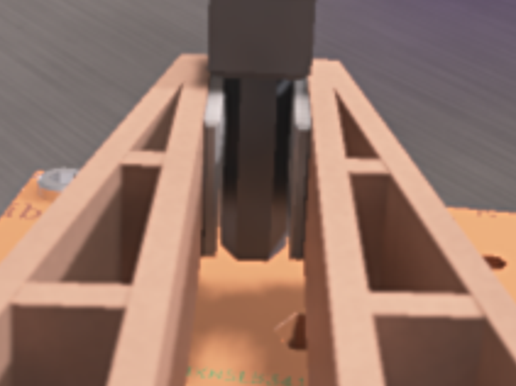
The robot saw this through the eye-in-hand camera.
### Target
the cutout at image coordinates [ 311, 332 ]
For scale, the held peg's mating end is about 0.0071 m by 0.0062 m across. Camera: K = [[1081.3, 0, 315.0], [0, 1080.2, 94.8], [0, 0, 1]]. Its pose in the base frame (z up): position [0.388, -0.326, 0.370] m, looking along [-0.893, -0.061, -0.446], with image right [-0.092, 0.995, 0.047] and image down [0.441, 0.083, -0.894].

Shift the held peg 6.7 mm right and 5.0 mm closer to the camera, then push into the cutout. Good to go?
Not yet. Roll the held peg 7° clockwise, as seen from its tail end. Then make that move, and guide it straight in.
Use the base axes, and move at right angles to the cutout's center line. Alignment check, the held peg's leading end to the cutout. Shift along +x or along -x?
+x
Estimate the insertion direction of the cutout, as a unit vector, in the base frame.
[0.09, 0.00, -1.00]
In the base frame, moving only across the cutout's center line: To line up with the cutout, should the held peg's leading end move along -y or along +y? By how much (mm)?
7.1 mm +y
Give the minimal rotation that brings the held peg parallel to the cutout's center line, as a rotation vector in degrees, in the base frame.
[0, 0, 0]
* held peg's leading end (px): (252, 248)
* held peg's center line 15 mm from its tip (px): (257, 119)
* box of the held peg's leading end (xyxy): [221, 234, 284, 263]
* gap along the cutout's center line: 6.8 mm
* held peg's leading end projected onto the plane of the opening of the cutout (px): (250, 303)
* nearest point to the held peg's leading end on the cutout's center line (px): (315, 276)
